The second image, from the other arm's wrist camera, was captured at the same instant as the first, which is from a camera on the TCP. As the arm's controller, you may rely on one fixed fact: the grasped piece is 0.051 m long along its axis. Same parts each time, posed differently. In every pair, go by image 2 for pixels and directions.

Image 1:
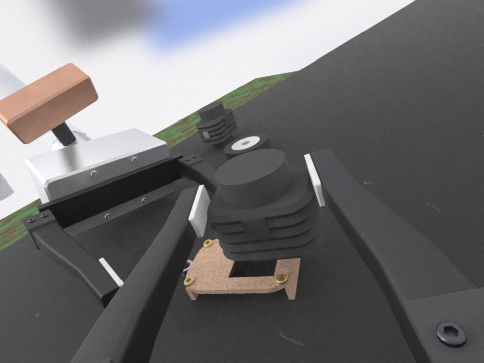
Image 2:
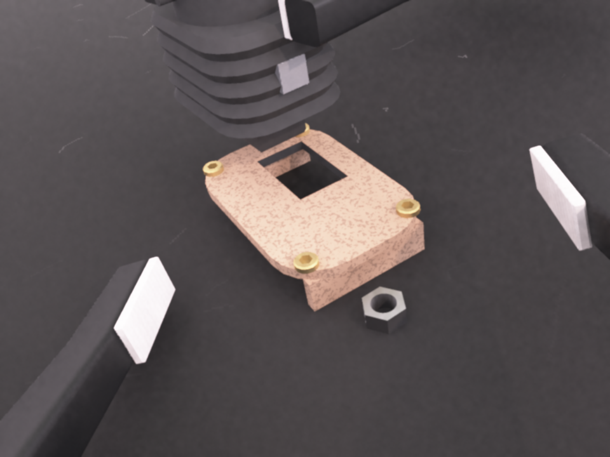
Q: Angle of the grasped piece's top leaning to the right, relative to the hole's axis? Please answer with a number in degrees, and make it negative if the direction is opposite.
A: 0
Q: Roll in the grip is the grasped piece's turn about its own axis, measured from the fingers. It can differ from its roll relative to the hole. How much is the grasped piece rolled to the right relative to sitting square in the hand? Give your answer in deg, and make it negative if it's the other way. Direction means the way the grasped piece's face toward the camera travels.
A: -11
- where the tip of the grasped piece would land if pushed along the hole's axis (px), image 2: (267,150)

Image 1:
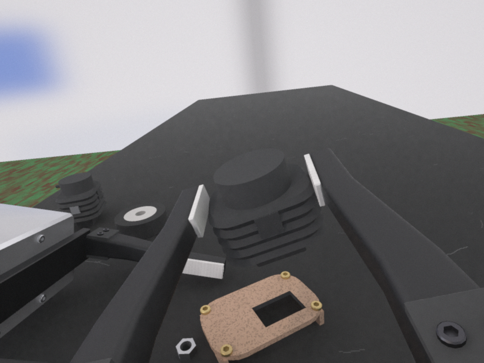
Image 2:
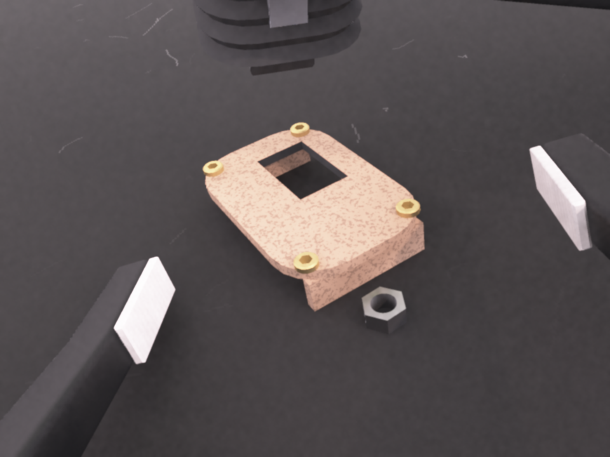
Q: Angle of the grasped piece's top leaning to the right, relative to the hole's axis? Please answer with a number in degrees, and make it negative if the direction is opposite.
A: 6
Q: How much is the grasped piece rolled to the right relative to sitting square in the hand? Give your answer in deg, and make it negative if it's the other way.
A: 9
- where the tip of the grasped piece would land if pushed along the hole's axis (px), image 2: (297,163)

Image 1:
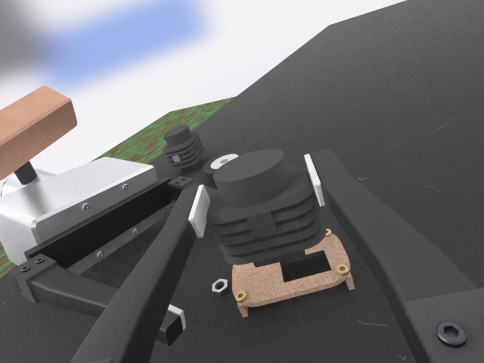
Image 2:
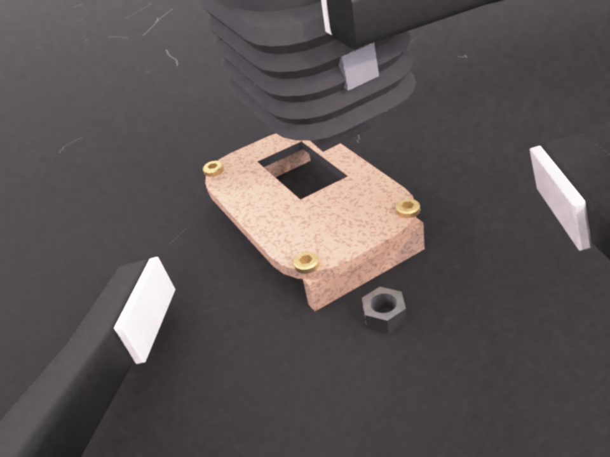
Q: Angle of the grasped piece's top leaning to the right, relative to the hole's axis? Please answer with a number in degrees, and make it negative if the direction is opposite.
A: -4
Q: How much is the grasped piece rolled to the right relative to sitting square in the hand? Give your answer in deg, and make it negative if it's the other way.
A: 0
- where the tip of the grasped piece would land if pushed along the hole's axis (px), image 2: (333,175)

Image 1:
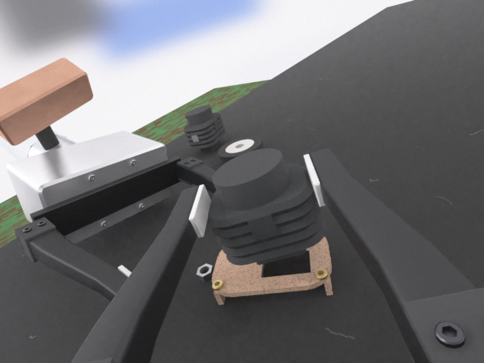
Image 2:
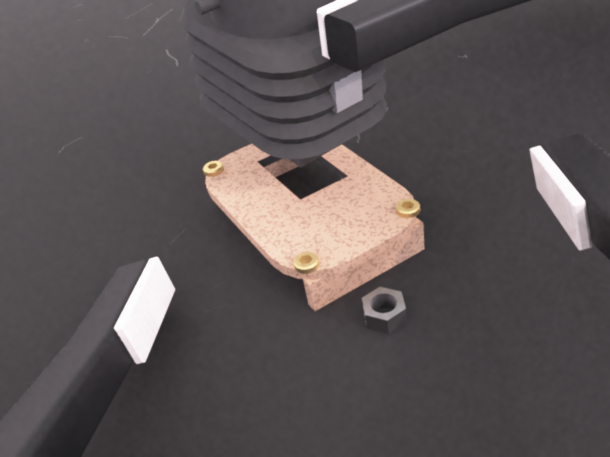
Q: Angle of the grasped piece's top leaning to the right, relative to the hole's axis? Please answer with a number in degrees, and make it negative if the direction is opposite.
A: 2
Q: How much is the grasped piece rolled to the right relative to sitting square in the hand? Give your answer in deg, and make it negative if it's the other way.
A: 0
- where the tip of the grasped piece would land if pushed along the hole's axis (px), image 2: (301,168)

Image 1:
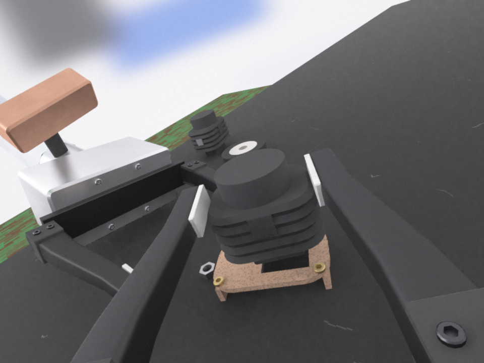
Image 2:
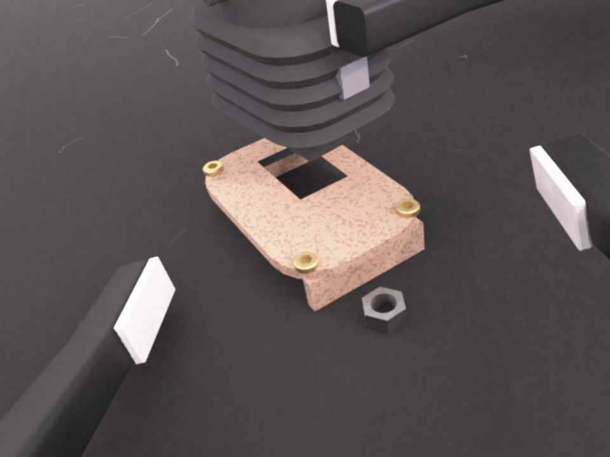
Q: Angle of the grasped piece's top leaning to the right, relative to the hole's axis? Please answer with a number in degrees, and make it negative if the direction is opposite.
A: 0
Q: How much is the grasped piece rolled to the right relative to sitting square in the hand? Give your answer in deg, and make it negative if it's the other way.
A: -1
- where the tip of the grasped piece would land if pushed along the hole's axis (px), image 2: (310,164)

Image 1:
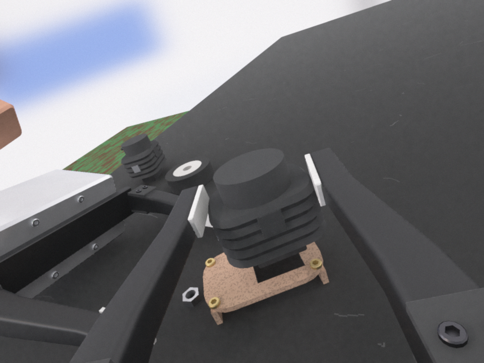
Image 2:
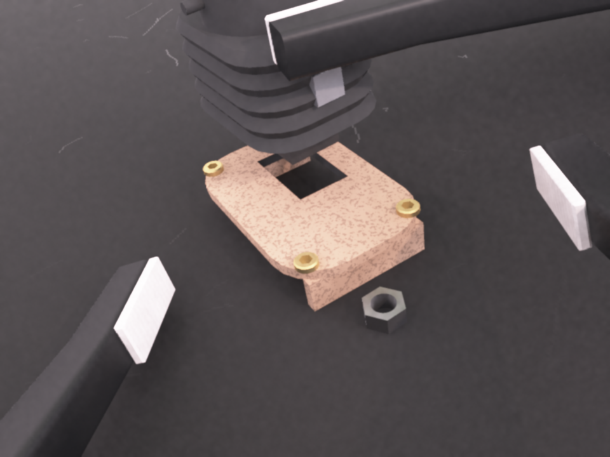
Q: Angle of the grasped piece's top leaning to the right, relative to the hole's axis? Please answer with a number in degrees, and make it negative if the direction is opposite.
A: -1
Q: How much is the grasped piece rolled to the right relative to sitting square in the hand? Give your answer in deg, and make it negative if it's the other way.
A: 13
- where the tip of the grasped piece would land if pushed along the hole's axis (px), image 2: (297,162)
